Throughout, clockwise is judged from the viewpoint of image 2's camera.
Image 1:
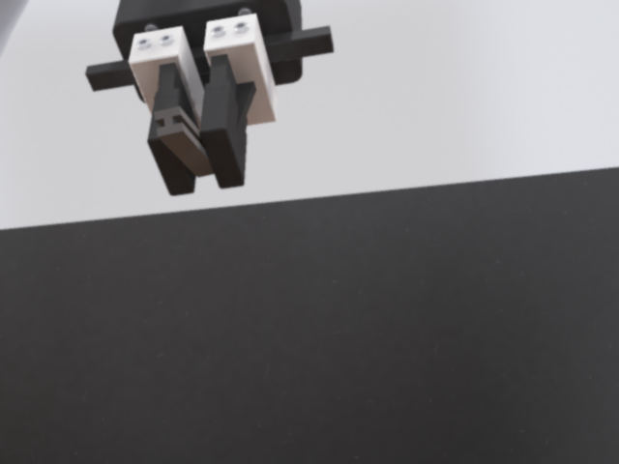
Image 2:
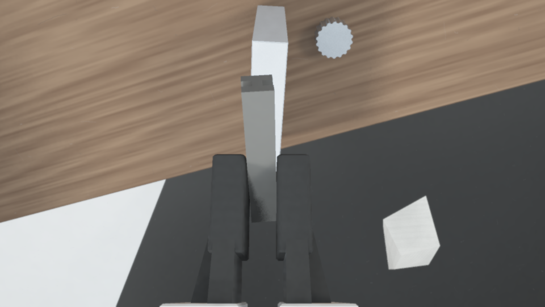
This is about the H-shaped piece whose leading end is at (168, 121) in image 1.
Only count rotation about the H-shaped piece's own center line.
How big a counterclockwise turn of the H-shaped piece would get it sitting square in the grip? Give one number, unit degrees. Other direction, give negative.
-5
